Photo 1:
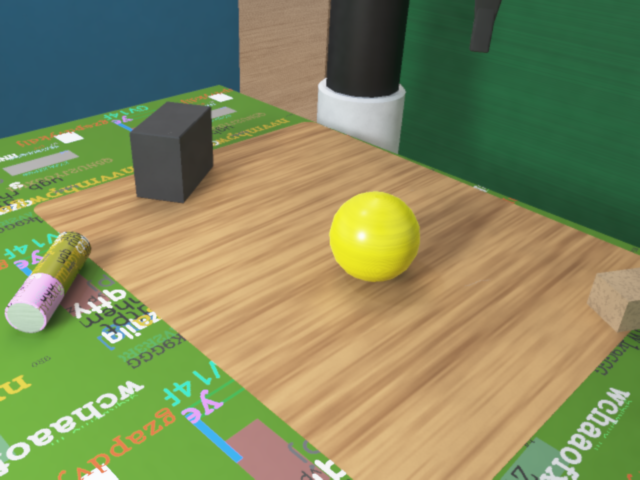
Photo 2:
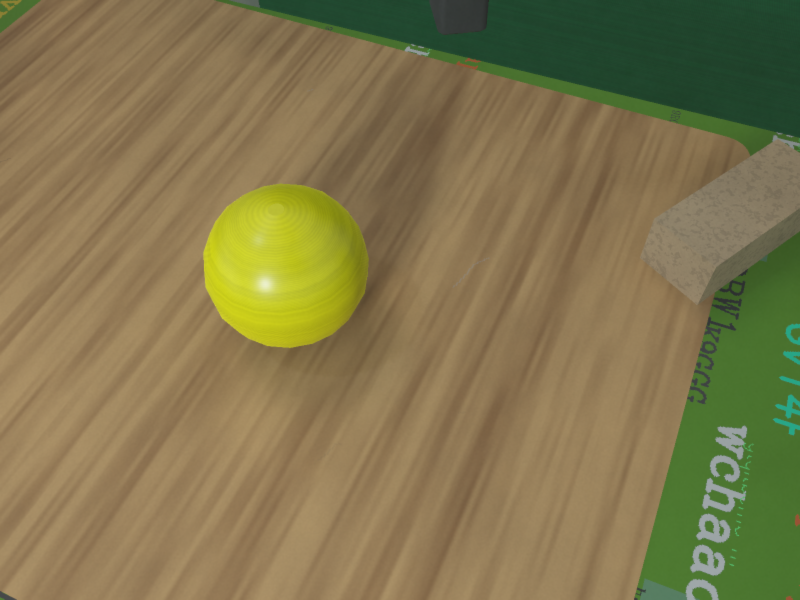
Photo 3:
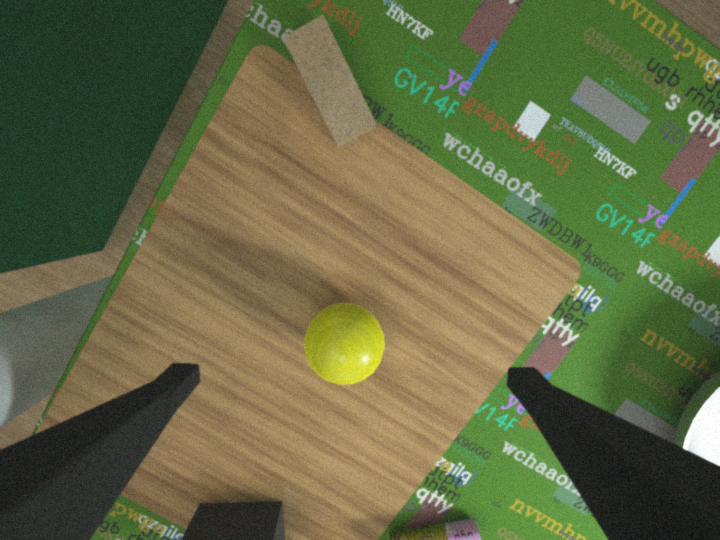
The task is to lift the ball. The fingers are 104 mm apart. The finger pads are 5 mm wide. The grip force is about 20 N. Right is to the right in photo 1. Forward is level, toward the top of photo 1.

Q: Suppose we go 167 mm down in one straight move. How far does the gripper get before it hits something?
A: About 159 mm
